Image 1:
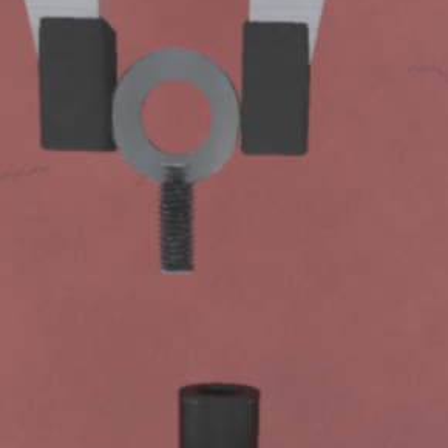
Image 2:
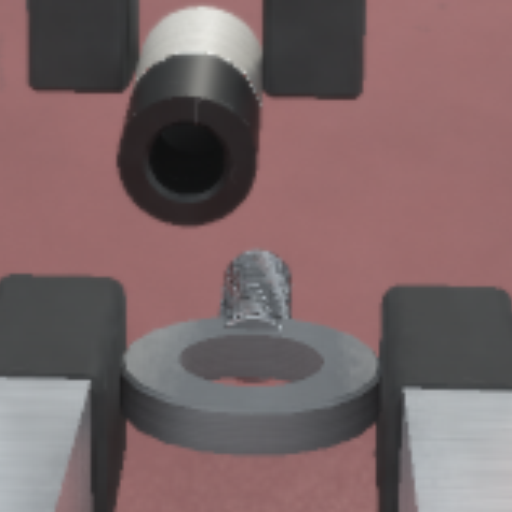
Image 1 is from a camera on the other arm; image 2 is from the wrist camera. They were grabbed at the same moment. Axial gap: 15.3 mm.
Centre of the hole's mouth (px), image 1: (219, 390)
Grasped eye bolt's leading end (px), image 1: (176, 271)
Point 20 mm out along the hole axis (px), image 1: (221, 237)
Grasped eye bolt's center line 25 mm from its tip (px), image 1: (176, 70)
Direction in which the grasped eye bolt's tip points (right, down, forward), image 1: [-0.02, 0.95, 0.32]
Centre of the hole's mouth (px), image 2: (187, 162)
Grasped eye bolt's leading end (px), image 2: (257, 280)
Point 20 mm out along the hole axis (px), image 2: (171, 263)
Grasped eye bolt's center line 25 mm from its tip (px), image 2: (248, 415)
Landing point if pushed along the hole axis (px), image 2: (262, 202)
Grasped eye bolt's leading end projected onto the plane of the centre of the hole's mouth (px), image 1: (176, 385)

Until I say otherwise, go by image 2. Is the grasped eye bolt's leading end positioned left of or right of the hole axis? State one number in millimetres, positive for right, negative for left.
6.1

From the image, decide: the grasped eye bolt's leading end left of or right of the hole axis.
Right

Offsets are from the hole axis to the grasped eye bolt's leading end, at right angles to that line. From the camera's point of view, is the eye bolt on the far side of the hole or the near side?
The far side

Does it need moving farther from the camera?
No.

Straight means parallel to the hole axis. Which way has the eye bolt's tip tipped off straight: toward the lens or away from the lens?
Away from the lens, by 4.4°.

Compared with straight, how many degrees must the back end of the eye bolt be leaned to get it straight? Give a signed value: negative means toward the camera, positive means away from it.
+4.4°

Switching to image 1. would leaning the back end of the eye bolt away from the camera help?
yes

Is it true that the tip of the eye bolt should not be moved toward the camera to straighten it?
No
